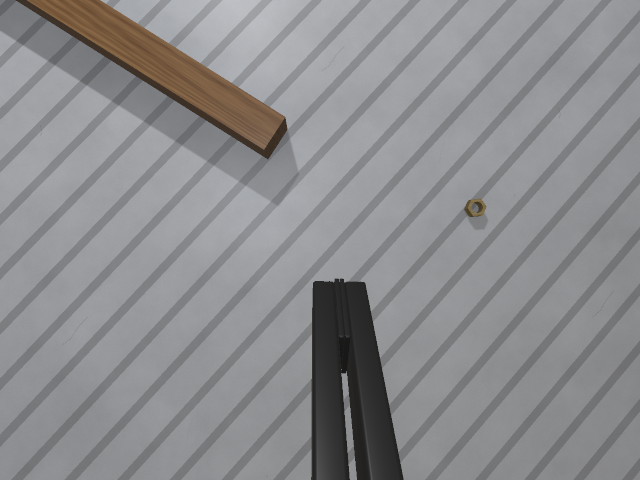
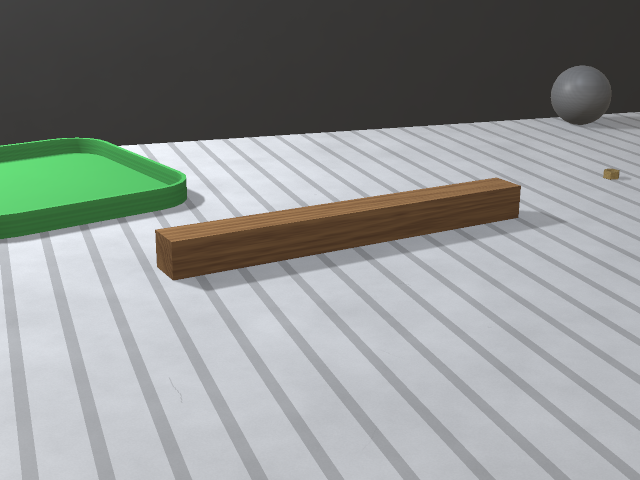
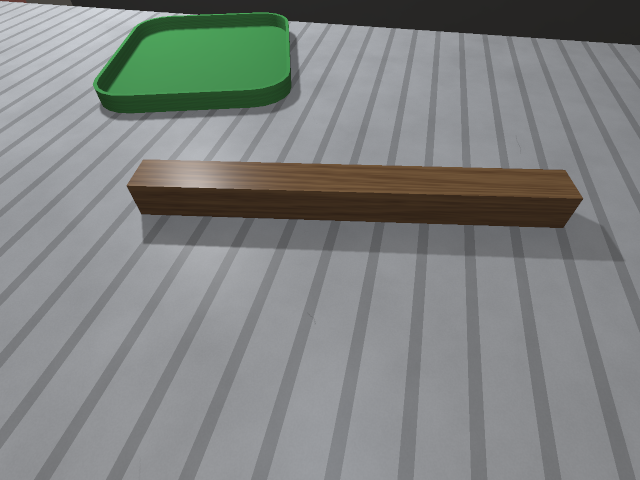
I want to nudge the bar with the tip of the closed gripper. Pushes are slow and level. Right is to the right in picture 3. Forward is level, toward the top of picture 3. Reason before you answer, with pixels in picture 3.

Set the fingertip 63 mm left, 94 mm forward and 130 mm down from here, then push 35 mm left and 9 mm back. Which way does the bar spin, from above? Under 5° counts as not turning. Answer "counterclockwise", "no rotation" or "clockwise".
Center of mass: (347, 192)
Path: (577, 168) to (529, 177)
Looking along the push, its line passes 24 mm left of the center of mass.
The fingertip meets that side 73° from head-on, so it slides along it, and the force ends up near the center of mass.
Answer: no rotation
